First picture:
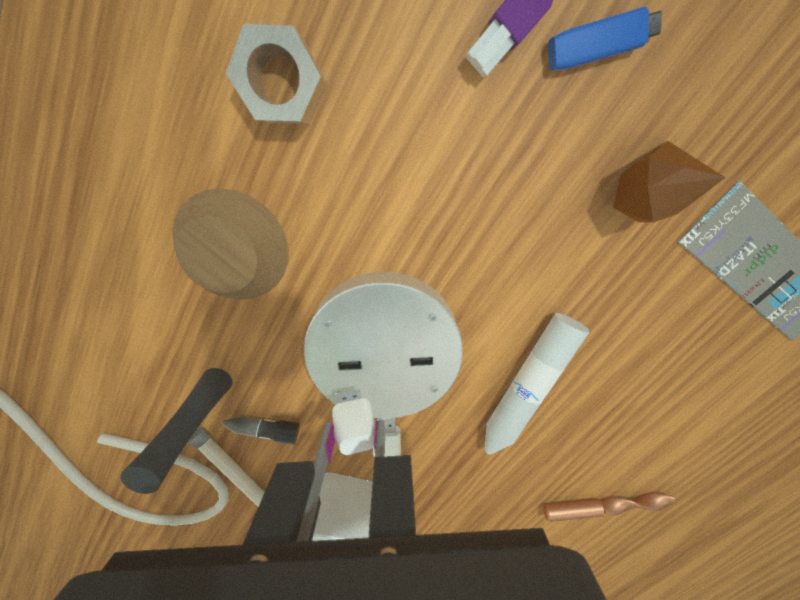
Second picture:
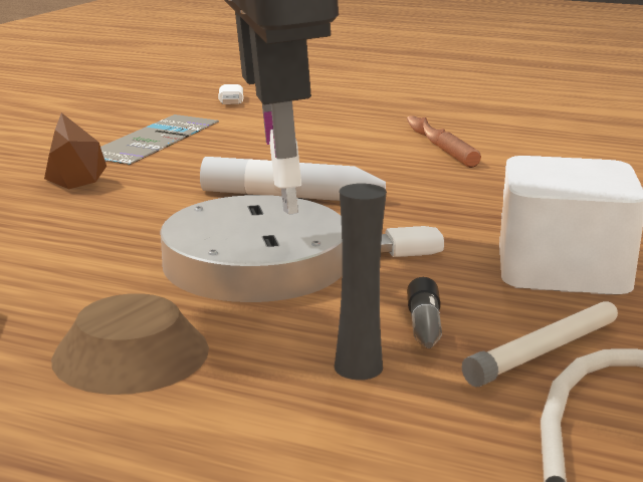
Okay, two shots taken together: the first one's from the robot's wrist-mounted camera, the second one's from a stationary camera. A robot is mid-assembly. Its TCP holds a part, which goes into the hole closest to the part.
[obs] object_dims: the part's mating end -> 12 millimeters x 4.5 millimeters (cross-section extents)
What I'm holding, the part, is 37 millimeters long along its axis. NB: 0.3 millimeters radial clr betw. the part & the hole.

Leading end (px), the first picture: x=349, y=394
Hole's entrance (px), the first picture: x=349, y=365
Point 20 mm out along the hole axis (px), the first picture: x=345, y=388
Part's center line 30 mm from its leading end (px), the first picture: x=356, y=433
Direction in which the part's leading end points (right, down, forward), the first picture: [-0.24, -0.32, 0.92]
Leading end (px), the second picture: x=290, y=212
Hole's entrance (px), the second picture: x=270, y=241
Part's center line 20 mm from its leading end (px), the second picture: x=286, y=167
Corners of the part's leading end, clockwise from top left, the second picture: x=283, y=211, x=293, y=210, x=298, y=213, x=288, y=214
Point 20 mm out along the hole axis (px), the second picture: x=269, y=198
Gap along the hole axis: 13 mm
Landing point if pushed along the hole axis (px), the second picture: x=291, y=239
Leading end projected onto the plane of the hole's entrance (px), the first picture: x=351, y=379
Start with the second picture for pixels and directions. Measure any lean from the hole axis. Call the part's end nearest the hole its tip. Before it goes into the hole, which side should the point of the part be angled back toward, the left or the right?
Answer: It should be angled back toward the left.
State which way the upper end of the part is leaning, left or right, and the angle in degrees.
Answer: Left, 6 degrees
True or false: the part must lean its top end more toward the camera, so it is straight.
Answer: True
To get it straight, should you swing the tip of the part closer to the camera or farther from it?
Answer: farther
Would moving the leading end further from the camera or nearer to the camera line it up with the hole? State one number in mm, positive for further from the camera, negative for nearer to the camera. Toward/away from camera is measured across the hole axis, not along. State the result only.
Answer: -2
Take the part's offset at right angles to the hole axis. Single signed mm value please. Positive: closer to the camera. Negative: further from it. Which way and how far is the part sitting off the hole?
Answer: -2
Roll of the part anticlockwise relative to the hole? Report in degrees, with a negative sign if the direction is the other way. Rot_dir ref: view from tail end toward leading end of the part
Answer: 1
